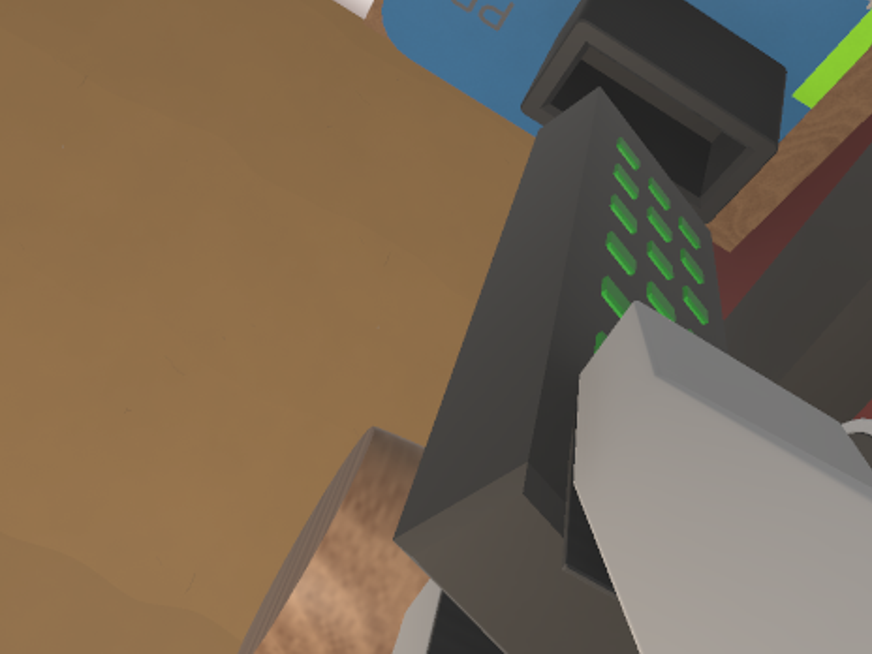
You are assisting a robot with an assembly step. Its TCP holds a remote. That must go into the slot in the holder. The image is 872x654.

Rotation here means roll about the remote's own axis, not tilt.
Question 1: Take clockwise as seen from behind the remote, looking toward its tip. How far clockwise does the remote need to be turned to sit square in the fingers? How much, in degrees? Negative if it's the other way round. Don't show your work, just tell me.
-20
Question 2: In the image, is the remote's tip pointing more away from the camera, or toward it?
Away
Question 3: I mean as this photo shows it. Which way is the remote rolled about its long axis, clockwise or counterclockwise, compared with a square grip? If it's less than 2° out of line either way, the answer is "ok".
Clockwise
